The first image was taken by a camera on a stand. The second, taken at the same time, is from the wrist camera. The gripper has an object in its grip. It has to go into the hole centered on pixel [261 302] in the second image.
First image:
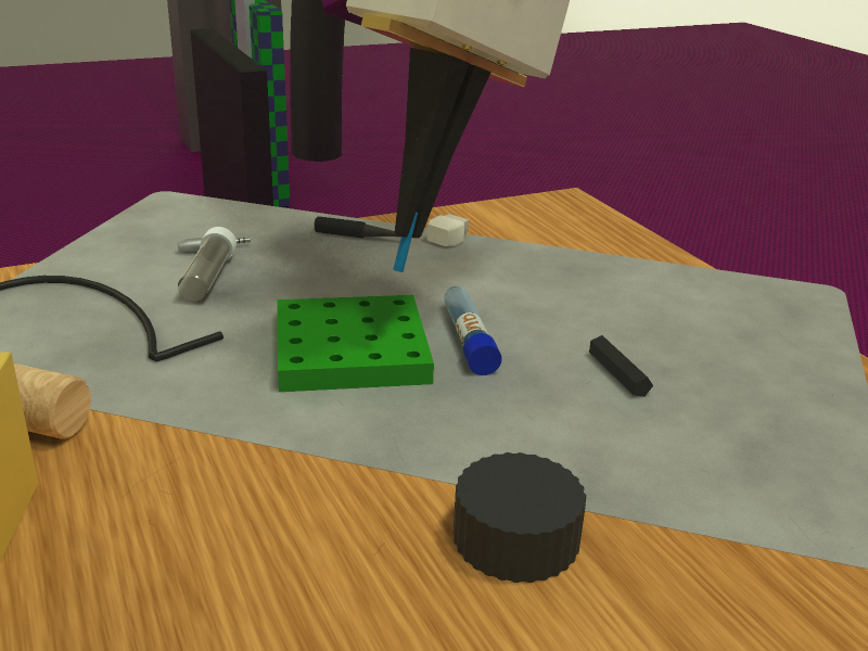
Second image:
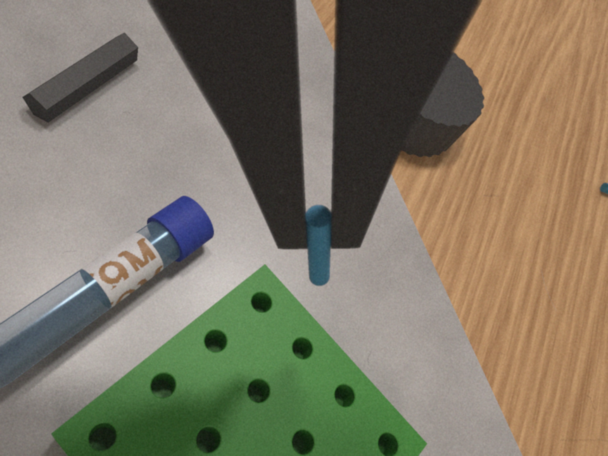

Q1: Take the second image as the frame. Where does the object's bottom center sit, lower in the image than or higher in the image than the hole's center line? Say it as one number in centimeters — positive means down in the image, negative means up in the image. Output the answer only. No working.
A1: 0.93
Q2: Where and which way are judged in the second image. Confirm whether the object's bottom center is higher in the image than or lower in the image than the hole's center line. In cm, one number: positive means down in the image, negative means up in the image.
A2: 0.93
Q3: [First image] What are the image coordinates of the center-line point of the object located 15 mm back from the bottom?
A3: [404, 243]
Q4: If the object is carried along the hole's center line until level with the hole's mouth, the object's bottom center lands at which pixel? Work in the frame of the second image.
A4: [269, 329]
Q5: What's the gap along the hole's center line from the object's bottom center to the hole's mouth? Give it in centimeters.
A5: 4.85 cm
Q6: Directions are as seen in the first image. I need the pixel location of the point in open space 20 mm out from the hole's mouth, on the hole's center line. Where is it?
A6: [414, 321]
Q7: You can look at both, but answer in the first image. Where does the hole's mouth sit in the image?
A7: [413, 354]
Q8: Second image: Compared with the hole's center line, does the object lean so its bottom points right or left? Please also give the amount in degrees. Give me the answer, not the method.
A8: right, 20.9 deg
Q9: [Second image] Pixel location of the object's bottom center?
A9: [319, 276]
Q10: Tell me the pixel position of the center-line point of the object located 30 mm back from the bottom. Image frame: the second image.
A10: [318, 220]
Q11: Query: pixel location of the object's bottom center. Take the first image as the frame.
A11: [398, 270]
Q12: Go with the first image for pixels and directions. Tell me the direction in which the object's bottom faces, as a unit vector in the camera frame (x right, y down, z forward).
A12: [-0.25, 0.95, 0.19]
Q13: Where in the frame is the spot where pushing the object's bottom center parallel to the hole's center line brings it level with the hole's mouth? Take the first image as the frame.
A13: [396, 350]
